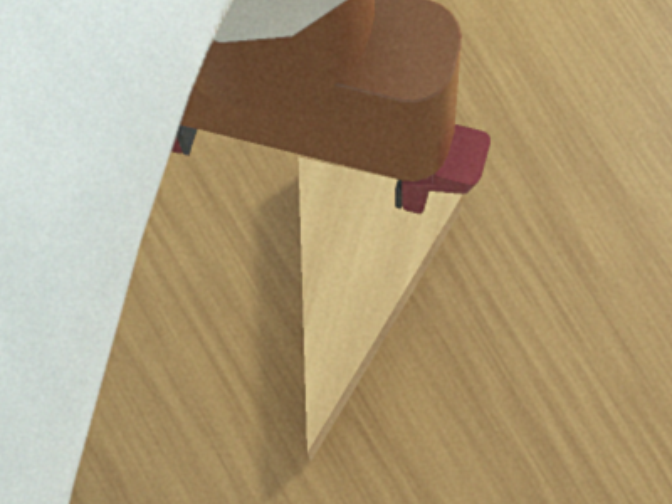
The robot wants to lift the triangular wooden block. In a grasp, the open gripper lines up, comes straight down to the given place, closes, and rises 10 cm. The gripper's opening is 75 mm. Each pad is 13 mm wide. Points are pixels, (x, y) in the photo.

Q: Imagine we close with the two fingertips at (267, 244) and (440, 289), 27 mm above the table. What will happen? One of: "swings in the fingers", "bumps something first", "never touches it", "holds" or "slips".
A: never touches it
